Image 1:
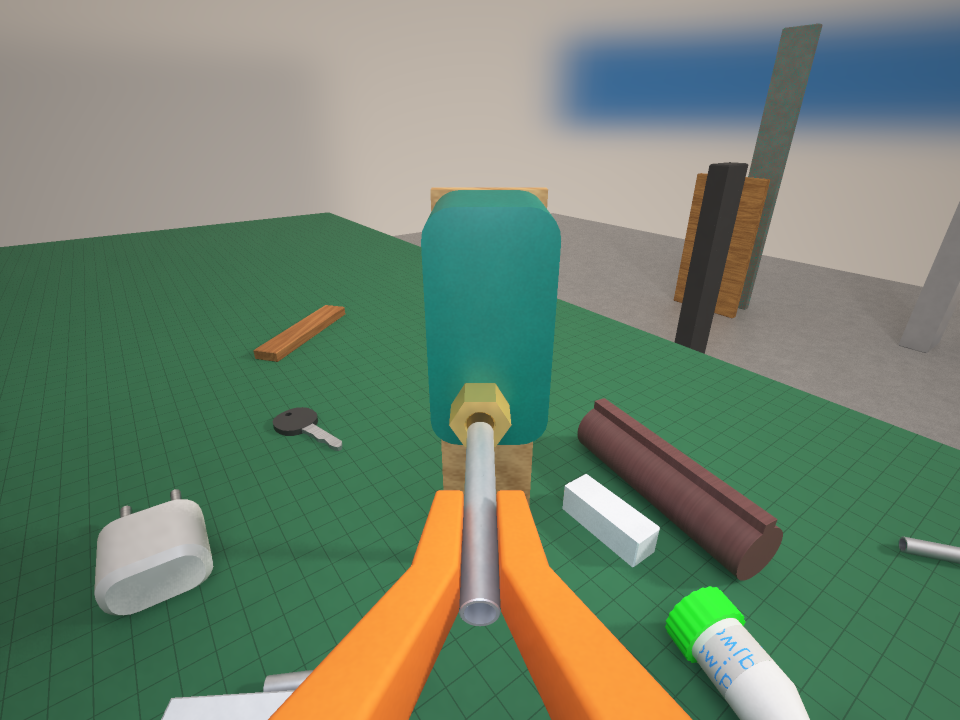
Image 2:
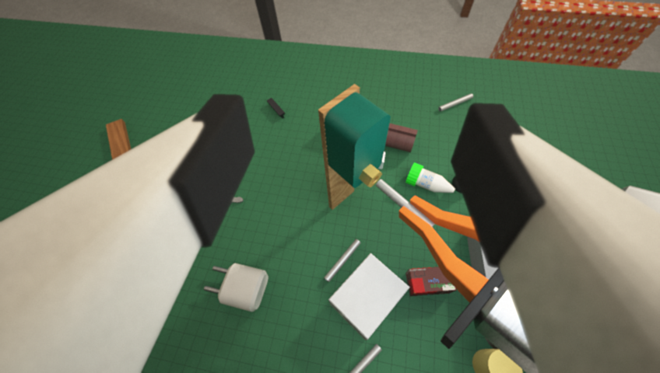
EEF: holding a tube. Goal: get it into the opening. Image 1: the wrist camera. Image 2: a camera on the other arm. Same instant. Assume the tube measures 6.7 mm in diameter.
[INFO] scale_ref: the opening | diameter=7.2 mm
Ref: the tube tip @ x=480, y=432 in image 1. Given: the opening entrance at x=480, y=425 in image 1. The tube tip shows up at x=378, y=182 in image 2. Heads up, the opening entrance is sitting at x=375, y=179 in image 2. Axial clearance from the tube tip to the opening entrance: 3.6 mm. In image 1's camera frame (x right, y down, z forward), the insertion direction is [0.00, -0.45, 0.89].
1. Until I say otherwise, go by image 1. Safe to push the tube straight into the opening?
Yes. It's lined up and straight, so slide it straight in.
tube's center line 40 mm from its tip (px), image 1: x=479, y=564
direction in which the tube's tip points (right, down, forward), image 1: [0.00, -0.45, 0.89]
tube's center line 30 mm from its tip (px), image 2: x=409, y=208
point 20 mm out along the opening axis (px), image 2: x=395, y=196
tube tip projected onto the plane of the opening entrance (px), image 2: x=375, y=179
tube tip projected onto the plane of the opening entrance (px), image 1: x=480, y=424
